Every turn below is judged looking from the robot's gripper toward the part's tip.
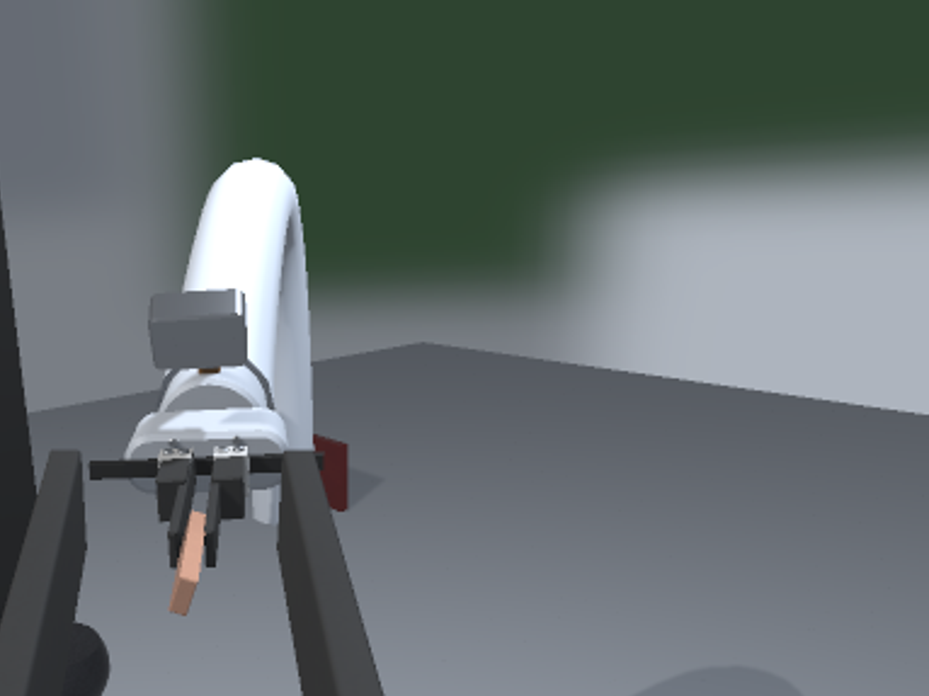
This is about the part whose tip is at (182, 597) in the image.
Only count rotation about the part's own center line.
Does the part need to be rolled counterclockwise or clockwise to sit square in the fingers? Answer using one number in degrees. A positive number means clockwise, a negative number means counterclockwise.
+20
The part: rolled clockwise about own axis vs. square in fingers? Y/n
No
